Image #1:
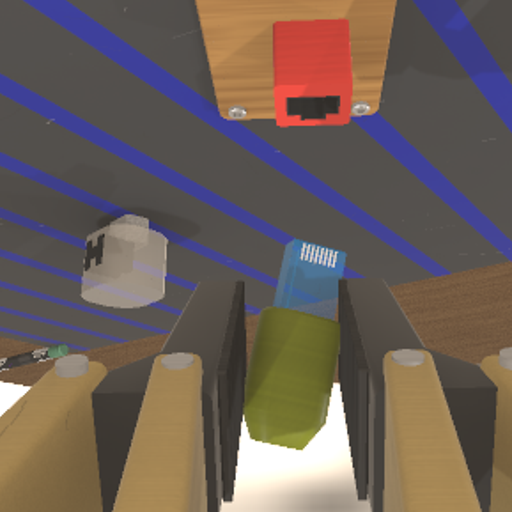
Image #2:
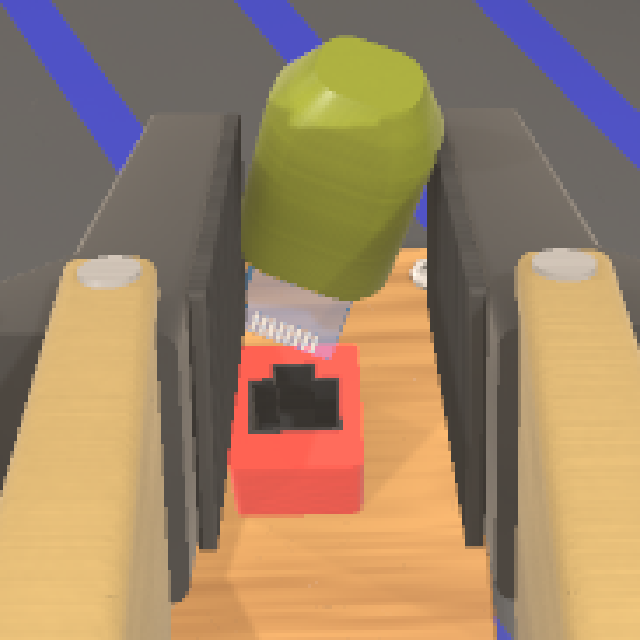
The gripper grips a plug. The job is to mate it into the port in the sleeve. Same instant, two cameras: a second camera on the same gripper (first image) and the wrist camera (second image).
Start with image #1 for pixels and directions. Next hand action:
Tilt the plug's tail end 13.0° to the right and 7.1° toward the viewer, pivoting on its tip. Roll it 18.1° anticlockwise, as seen from its tail end. Shift the plug 7.4 mm away from the viewer. Then guide it straight in.
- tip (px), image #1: (316,247)
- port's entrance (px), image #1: (312,105)
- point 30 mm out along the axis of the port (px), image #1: (316,218)
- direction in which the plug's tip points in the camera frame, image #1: [0.21, -0.95, 0.24]
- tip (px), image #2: (289,321)
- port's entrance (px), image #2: (294,404)
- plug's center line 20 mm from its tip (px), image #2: (324,212)
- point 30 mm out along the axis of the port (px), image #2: (286,304)
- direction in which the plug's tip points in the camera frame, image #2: [-0.19, 0.71, 0.68]
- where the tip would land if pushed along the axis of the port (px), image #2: (299,456)
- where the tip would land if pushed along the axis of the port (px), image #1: (310,88)
